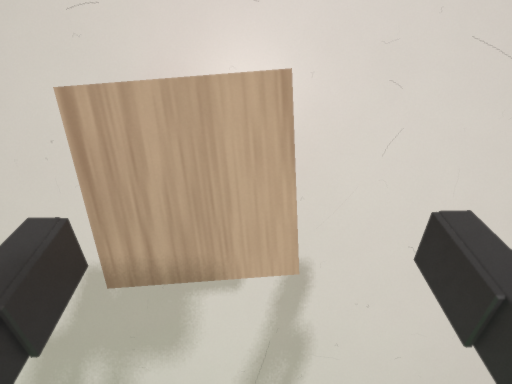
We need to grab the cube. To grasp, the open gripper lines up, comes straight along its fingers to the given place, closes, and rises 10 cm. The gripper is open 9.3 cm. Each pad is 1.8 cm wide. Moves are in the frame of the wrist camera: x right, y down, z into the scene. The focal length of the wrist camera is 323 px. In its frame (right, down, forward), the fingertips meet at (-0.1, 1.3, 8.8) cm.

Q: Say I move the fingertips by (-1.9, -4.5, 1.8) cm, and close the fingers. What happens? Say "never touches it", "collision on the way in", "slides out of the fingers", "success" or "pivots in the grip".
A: success
